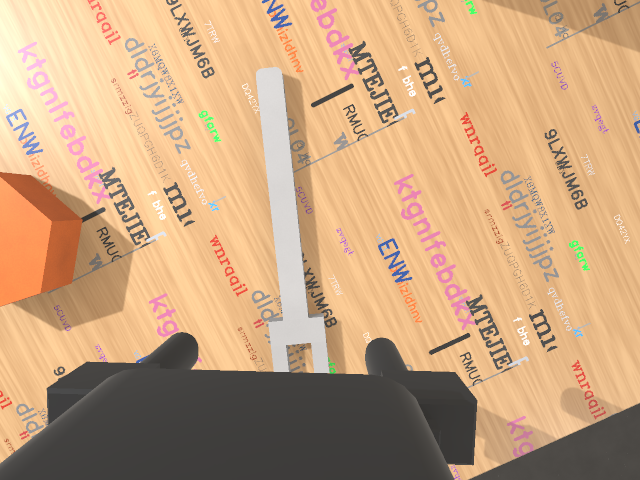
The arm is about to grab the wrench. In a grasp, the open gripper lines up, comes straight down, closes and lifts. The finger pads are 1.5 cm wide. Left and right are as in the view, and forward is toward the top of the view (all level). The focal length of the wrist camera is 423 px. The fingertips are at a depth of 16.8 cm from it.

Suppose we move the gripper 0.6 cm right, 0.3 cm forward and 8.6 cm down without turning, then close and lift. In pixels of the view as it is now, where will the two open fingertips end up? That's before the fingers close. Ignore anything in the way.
[250, 297] and [360, 299]

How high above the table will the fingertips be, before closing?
0.7 cm

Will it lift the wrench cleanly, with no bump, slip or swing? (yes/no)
no

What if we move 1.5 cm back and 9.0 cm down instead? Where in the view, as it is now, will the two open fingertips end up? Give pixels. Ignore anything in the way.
[242, 324] and [350, 327]

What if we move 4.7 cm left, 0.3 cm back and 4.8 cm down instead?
[135, 323] and [264, 327]

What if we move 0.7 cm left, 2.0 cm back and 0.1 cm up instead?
[182, 400] and [348, 405]

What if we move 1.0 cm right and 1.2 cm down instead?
[231, 341] and [386, 345]
